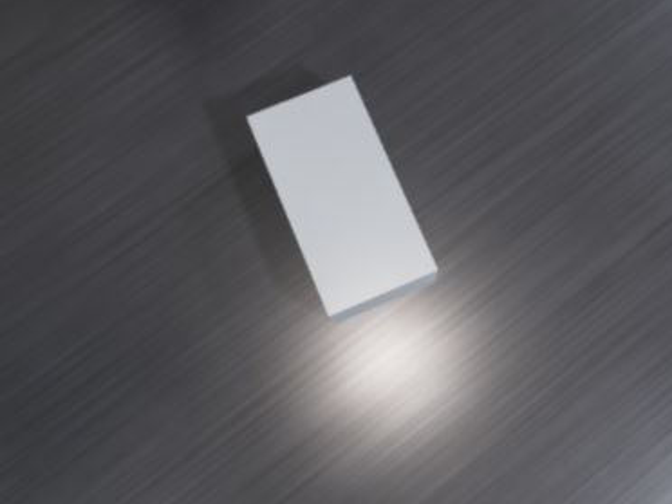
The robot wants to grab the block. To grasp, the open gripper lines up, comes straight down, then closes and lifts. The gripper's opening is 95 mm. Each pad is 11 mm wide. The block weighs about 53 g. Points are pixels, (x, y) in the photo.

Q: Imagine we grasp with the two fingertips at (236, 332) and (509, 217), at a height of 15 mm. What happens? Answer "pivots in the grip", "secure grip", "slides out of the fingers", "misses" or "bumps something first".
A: secure grip
